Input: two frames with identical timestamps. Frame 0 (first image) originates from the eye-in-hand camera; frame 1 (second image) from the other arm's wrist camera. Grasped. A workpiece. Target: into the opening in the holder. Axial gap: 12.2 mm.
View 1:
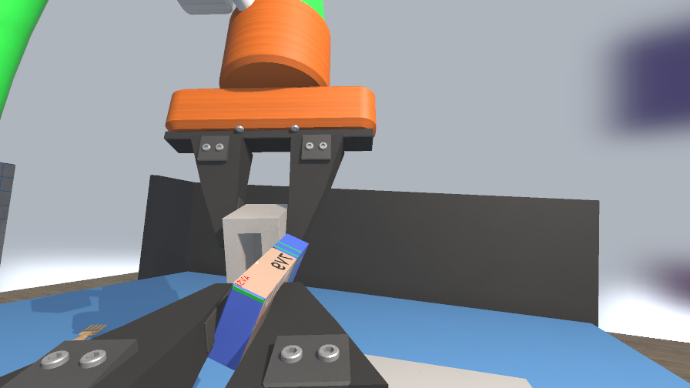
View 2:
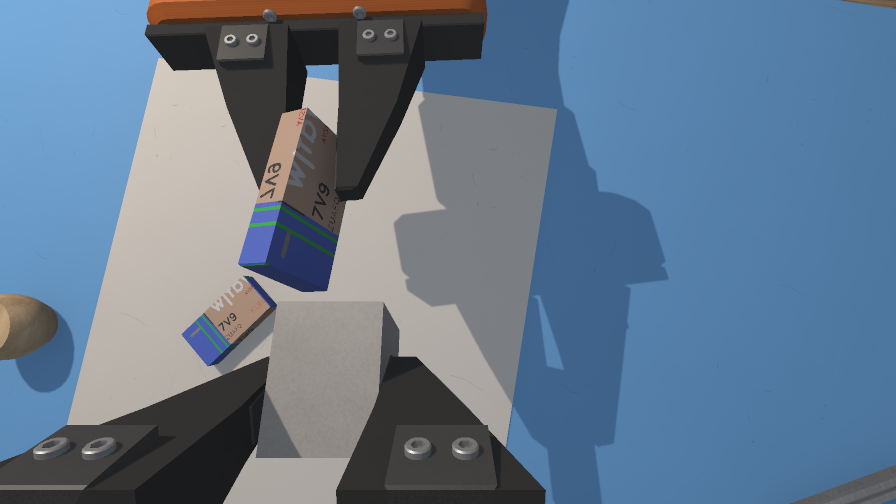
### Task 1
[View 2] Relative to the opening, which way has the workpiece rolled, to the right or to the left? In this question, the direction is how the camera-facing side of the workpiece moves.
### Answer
left

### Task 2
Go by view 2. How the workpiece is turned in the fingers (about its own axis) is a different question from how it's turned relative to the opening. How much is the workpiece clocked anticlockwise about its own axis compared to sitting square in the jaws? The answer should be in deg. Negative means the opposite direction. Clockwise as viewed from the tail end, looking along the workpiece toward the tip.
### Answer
-24

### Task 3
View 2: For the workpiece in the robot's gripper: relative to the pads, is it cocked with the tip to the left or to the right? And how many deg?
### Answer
9° left

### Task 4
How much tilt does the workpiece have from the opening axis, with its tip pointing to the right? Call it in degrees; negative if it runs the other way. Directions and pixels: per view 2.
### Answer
-6

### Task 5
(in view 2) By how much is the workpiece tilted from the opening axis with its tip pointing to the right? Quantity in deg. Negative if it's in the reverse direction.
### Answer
-6

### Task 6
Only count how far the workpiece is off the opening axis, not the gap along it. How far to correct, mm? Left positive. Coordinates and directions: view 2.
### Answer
-22 mm

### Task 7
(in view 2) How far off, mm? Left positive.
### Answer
22 mm
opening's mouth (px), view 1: (250, 260)
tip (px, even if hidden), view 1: (287, 263)
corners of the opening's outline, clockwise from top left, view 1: (237, 233), (261, 233), (263, 287), (240, 287)
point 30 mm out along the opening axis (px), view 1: (229, 285)
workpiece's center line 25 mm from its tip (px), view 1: (269, 286)
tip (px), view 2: (285, 279)
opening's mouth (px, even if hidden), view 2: (351, 318)
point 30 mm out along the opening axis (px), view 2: (358, 232)
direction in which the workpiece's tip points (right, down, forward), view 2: [-0.11, 0.93, -0.35]
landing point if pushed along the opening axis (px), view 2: (280, 316)
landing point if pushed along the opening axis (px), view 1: (292, 255)

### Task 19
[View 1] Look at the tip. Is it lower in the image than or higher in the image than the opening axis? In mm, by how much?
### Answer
3 mm higher

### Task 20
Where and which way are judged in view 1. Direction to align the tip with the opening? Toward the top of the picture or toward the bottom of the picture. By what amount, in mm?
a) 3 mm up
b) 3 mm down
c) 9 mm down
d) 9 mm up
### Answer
b
